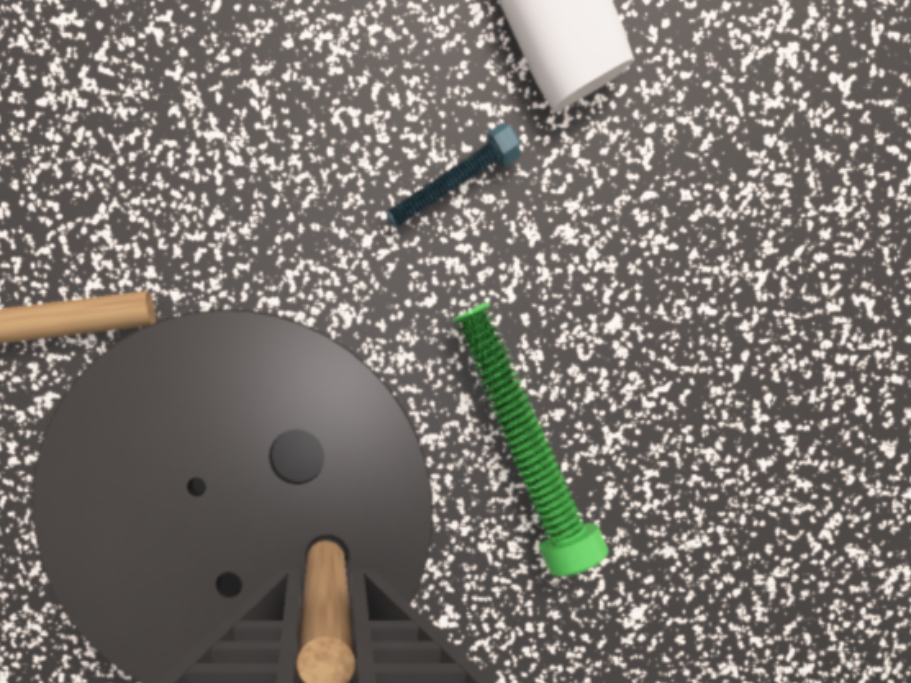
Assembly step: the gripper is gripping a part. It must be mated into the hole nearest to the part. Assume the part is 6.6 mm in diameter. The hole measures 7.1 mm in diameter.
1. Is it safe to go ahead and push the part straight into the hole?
Yes. It's lined up and straight, so slide it straight in.
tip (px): (325, 558)
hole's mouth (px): (327, 556)
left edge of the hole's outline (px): (307, 556)
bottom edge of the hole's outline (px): (327, 575)
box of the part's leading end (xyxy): [307, 540, 344, 576]
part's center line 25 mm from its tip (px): (325, 598)
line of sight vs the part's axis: 13.6°
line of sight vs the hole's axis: 12.2°

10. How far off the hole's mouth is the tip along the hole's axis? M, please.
Can't tell exactly from nearly end-on: probably 0.0000 to 0.0040 m. A side view would help.
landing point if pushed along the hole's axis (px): (326, 557)
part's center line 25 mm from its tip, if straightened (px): (320, 594)
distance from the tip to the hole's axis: 0.0002 m
